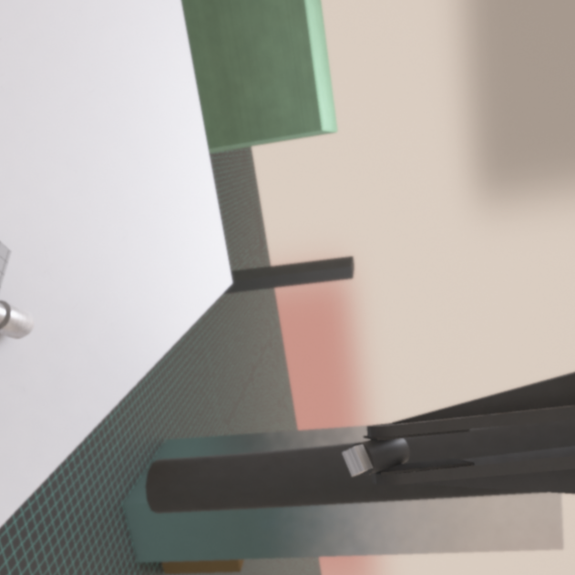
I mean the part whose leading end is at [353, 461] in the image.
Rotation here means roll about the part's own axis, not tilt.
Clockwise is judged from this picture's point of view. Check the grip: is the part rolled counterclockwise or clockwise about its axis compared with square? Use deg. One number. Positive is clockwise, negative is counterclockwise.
-21
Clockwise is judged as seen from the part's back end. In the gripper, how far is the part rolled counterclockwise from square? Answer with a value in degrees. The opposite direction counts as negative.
-21
